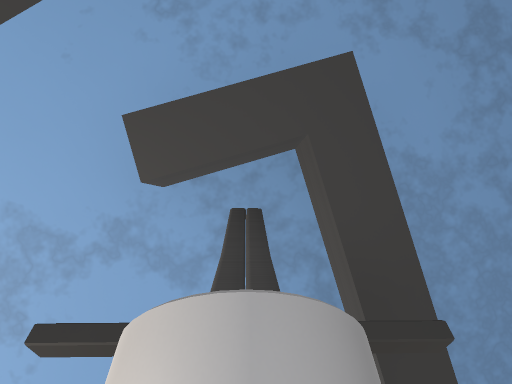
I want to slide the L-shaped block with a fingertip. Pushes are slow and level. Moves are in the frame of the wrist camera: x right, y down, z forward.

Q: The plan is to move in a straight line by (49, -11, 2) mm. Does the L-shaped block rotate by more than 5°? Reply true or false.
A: false

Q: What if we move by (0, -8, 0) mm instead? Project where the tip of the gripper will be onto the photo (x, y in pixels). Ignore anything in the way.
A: (246, 193)

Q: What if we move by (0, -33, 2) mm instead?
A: (246, 136)
